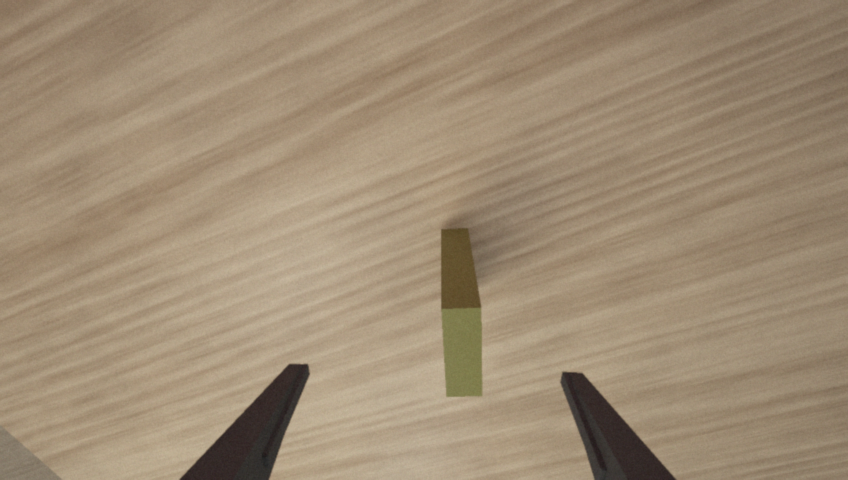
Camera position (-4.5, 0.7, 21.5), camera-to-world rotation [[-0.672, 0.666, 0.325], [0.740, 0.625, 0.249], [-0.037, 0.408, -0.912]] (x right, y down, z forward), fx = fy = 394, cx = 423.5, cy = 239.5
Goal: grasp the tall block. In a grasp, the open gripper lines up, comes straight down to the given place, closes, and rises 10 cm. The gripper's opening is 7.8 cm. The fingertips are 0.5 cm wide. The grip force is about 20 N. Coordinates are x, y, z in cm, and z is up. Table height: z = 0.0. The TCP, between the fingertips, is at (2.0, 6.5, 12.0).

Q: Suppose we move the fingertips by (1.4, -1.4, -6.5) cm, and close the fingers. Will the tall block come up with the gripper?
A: No

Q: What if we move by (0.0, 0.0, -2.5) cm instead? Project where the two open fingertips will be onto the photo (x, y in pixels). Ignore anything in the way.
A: (329, 321) and (541, 327)

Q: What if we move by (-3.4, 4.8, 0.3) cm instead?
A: (495, 398) and (753, 406)

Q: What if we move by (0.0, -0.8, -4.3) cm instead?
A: (324, 282) and (516, 287)
